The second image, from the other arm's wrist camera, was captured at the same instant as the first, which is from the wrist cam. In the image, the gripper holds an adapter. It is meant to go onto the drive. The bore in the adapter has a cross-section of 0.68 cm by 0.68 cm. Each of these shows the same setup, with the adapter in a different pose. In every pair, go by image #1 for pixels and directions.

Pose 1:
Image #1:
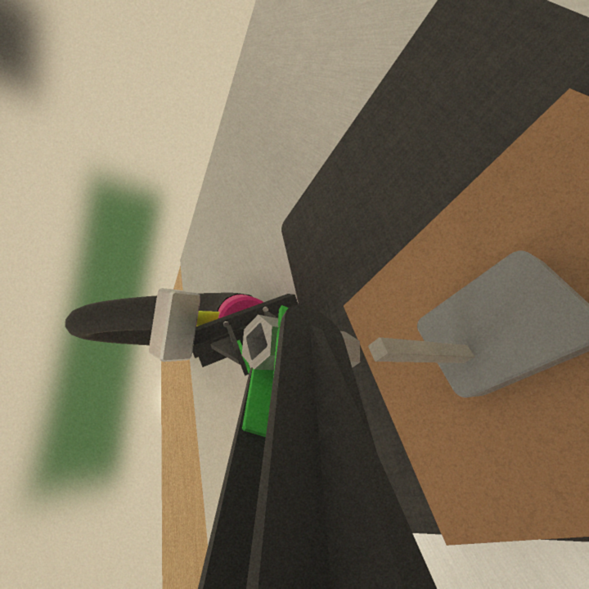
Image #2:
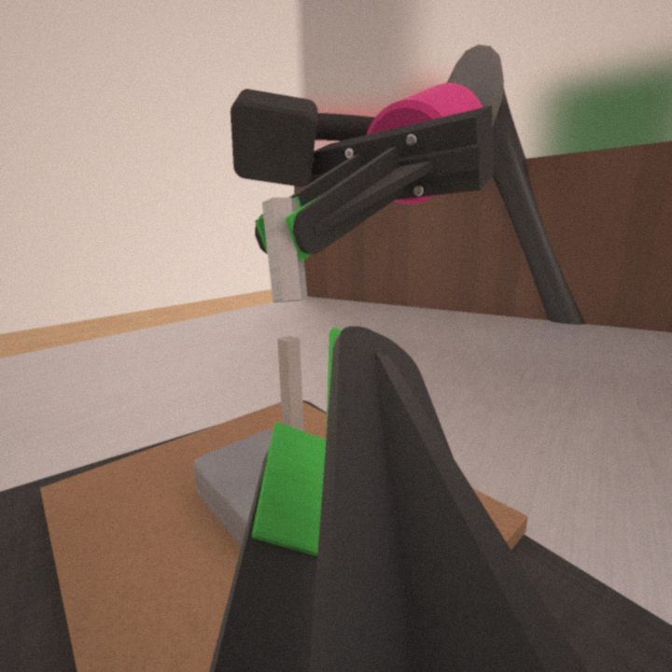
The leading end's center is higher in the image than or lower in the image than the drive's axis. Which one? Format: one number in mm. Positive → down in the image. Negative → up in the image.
1.3

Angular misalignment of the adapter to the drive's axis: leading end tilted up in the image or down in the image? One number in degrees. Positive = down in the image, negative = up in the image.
3

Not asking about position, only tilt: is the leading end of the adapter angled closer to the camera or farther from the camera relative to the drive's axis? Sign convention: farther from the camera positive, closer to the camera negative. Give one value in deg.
10
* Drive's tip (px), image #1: (377, 349)
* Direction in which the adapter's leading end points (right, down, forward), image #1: [0.72, 0.21, 0.66]

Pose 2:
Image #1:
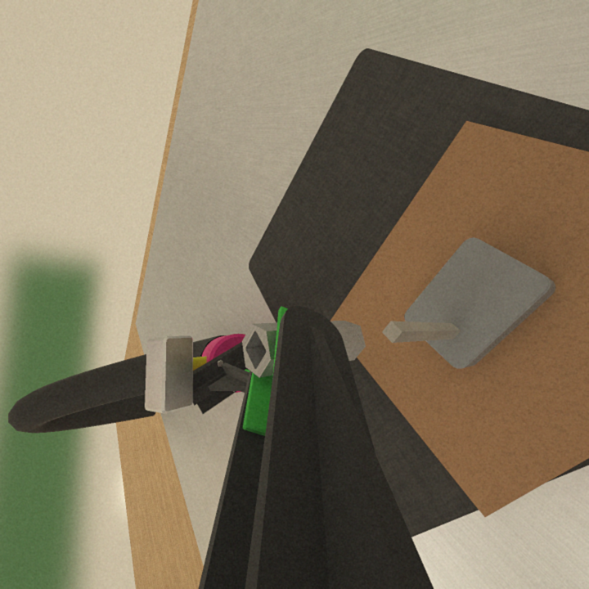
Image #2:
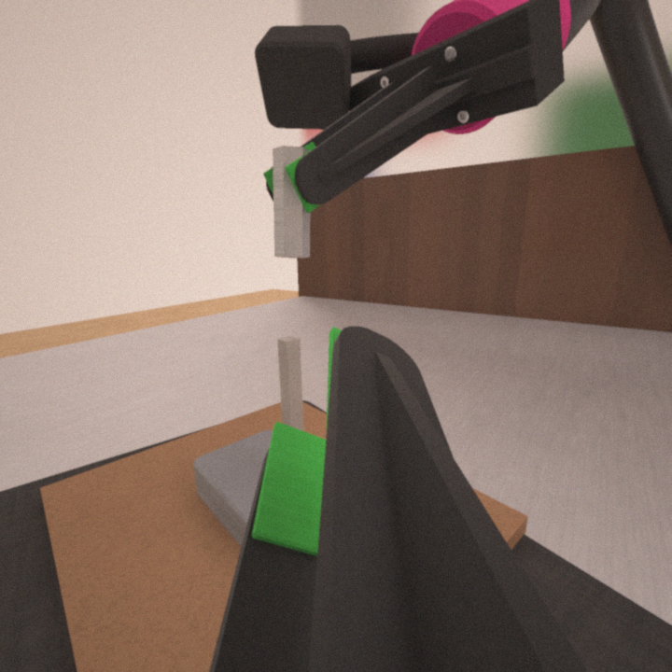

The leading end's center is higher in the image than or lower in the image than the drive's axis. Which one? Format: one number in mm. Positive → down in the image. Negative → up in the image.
2.4

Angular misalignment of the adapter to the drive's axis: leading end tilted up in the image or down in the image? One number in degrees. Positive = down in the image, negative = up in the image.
-2

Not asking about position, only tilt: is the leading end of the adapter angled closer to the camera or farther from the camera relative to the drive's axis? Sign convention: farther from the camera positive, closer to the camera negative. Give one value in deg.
0
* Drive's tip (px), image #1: (391, 331)
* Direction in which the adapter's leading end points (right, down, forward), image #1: [0.76, 0.04, 0.65]
